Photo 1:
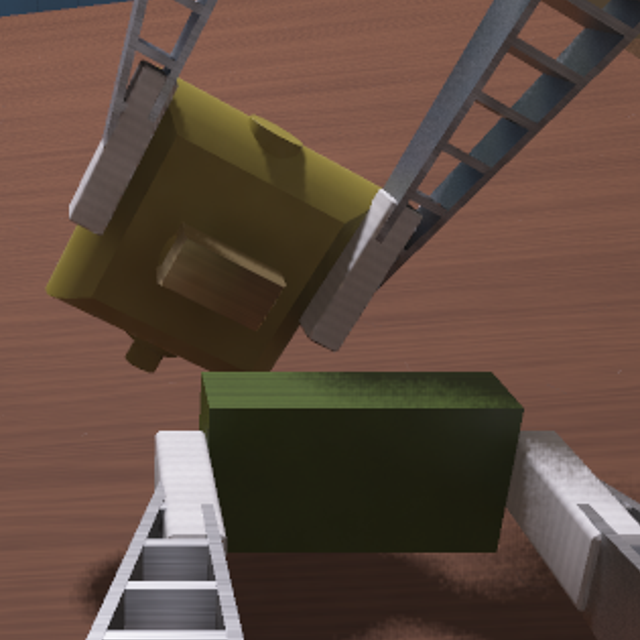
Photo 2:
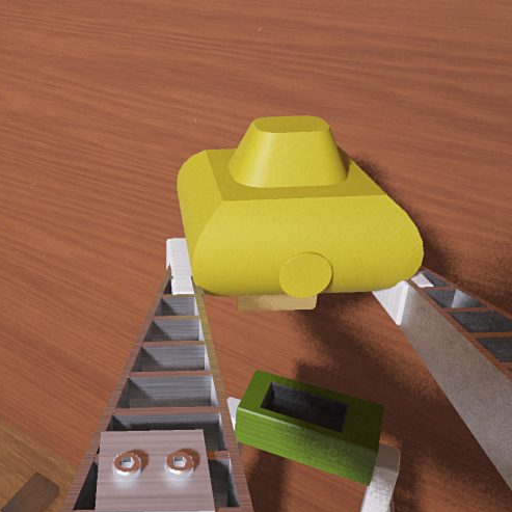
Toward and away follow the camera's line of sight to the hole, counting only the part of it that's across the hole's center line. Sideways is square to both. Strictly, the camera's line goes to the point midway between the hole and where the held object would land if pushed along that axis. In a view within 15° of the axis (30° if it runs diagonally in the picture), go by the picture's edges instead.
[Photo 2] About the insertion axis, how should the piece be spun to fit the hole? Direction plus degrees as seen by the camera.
CW 27°
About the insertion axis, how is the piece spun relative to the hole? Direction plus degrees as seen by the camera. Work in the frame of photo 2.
CCW 27°
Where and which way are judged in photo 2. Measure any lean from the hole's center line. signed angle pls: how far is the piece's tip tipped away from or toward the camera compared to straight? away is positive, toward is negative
+3°
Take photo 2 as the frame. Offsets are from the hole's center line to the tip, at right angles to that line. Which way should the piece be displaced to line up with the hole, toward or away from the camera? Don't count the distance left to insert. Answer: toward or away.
away
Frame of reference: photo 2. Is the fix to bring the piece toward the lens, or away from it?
Away from the lens, 10.0 mm.
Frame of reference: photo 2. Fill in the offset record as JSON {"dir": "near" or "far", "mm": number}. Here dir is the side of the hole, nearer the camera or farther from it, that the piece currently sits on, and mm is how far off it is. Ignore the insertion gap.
{"dir": "near", "mm": 10.0}
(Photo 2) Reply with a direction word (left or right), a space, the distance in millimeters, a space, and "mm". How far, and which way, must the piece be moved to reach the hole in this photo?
right 15.4 mm
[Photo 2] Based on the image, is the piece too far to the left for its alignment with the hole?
Yes
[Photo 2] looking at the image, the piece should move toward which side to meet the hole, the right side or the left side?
the right side
